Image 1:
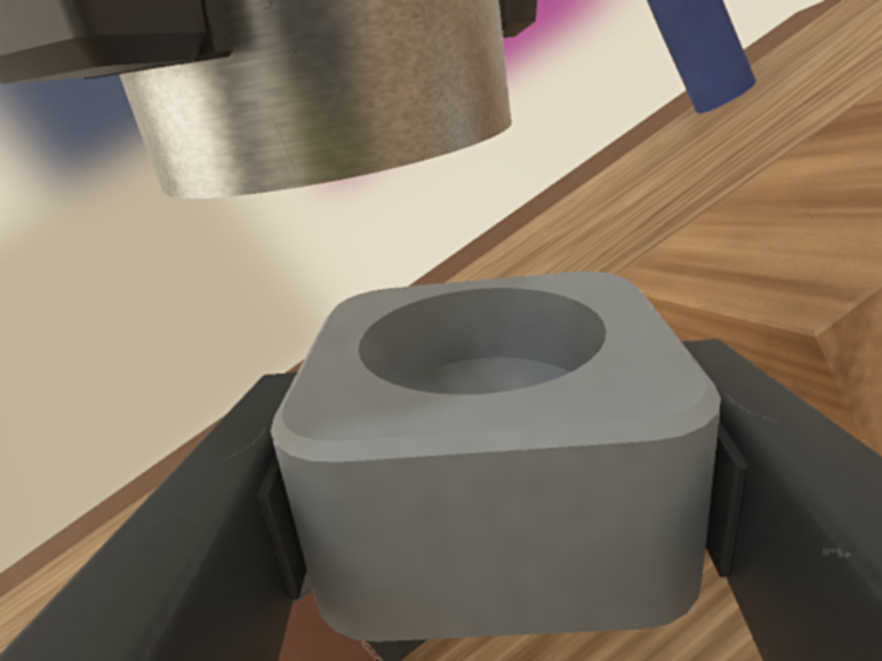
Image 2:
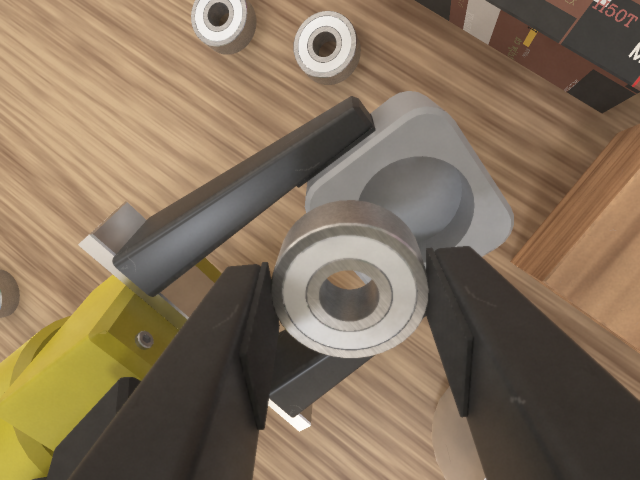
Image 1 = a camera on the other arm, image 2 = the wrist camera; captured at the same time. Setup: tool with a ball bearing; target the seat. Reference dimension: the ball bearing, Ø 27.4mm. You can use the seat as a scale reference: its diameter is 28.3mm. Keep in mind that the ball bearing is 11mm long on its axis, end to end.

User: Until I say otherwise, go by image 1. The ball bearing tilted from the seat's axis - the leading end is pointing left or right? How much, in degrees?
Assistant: 4° right
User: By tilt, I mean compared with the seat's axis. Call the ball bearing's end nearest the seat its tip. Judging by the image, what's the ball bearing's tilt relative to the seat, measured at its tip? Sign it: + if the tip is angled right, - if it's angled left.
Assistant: 4°
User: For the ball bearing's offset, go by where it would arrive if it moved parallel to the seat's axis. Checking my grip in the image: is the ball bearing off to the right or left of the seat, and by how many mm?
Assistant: Left, 11.0 mm
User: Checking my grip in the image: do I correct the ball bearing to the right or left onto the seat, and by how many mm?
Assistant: Right, 11.0 mm
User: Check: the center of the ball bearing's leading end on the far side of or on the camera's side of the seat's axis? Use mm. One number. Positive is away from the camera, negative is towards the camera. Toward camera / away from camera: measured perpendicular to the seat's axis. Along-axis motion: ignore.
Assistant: -12.8
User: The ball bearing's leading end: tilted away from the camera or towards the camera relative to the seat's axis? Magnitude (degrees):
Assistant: 1° away
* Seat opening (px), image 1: (479, 331)
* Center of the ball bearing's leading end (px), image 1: (340, 149)
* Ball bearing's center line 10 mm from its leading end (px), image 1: (308, 10)
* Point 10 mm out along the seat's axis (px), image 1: (472, 248)
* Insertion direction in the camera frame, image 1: [0.10, 0.91, 0.41]
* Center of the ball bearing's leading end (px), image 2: (349, 266)
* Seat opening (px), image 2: (414, 213)
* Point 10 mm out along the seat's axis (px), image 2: (423, 232)
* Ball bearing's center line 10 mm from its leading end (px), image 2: (349, 294)
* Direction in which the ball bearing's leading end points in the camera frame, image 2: [0.07, -0.43, 0.90]
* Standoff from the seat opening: 23.3 mm
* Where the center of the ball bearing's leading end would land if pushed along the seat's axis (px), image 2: (344, 217)
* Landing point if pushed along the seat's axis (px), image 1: (382, 399)
